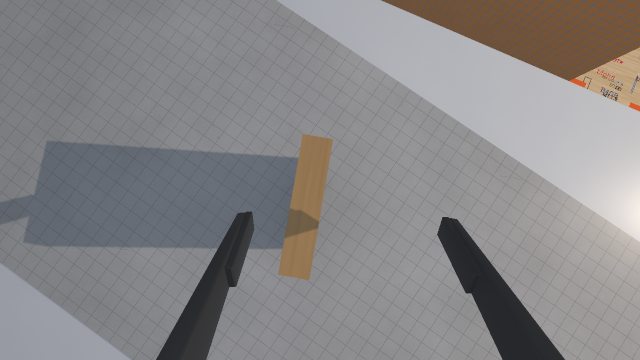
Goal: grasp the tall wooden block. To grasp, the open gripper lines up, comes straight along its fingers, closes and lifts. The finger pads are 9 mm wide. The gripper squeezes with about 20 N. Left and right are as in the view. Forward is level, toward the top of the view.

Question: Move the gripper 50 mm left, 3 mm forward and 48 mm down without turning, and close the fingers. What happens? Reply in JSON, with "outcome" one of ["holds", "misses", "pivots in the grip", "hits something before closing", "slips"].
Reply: {"outcome": "hits something before closing"}

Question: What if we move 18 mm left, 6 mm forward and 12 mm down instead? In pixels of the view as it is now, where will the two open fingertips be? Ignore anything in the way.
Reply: (216, 202) and (383, 206)

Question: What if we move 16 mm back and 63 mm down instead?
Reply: (277, 239) and (395, 243)

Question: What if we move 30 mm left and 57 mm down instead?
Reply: (223, 212) and (344, 216)

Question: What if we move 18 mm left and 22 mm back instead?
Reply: (203, 281) and (391, 286)

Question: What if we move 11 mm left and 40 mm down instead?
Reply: (250, 214) and (385, 218)
